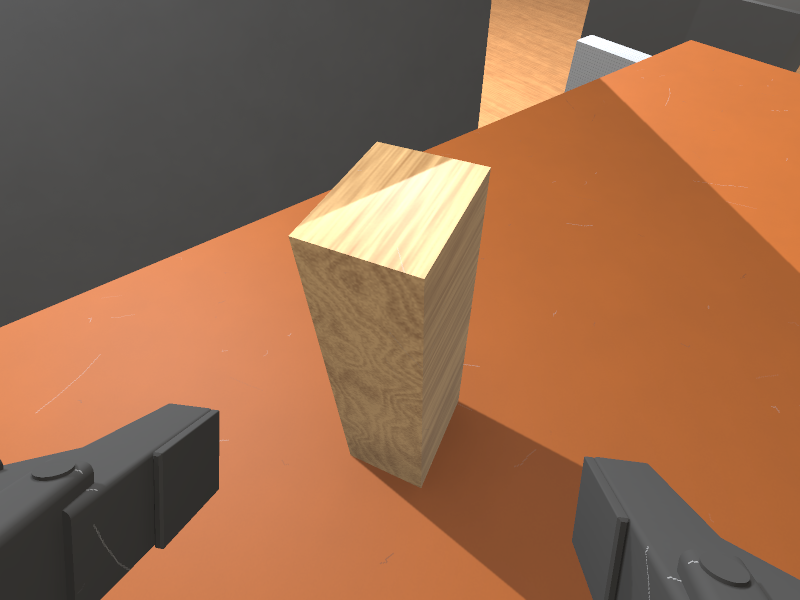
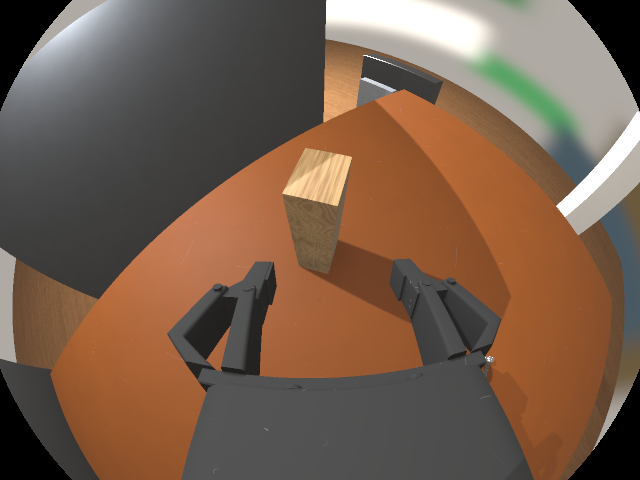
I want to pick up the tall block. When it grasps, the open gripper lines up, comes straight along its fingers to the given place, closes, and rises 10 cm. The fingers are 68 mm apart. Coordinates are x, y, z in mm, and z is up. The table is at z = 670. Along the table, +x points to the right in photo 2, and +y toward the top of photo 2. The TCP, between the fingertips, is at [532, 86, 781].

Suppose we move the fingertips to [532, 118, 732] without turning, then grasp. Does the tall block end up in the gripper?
No
